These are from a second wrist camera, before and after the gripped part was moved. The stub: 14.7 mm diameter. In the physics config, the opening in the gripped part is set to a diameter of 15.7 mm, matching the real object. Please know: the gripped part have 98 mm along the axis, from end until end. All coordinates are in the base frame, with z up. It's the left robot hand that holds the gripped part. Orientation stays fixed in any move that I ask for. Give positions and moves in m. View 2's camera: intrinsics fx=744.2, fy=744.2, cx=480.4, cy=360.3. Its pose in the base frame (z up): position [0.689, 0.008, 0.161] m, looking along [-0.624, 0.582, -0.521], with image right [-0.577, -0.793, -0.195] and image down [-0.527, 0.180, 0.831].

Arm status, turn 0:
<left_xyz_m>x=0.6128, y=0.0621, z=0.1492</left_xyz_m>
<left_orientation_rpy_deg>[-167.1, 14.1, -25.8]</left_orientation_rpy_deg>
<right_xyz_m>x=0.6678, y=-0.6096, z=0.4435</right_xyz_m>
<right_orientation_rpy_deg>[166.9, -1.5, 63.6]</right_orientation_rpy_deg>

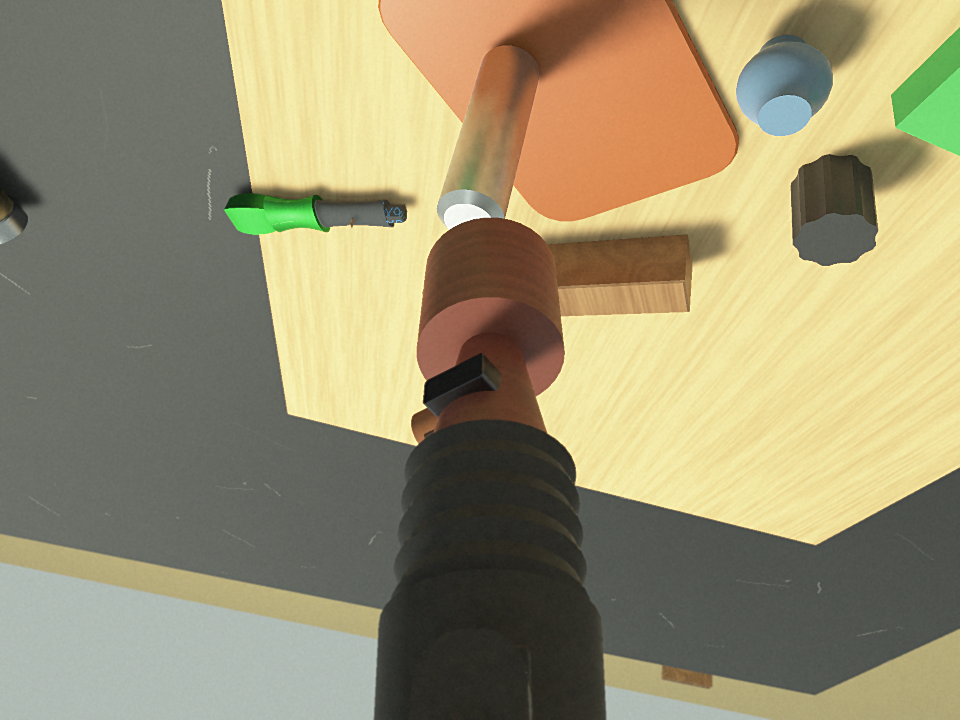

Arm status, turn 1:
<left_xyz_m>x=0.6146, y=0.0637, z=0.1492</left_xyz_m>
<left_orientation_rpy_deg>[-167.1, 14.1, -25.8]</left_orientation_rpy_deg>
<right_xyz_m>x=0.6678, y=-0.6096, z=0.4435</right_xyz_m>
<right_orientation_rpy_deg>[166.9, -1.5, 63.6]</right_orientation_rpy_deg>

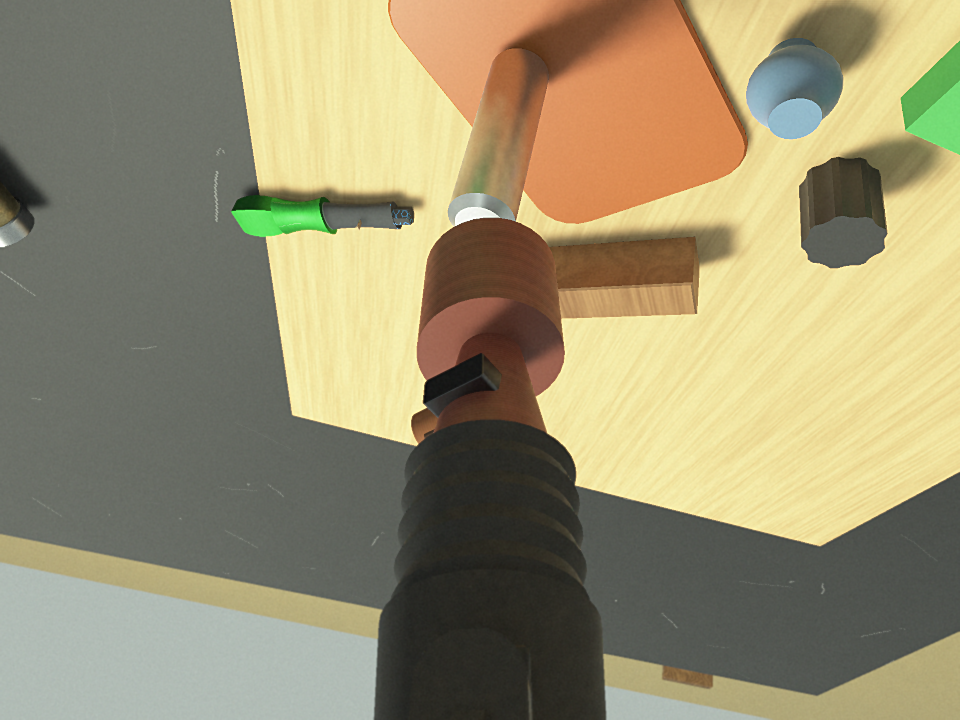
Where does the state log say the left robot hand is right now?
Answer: x=0.6146, y=0.0637, z=0.1492
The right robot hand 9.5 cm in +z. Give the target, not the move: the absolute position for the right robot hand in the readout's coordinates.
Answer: x=0.6678, y=-0.6096, z=0.5385
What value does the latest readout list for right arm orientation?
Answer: [166.9, -1.5, 63.6]
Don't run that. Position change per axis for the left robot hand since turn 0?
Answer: x=0.0018, y=0.0016, z=0.0000
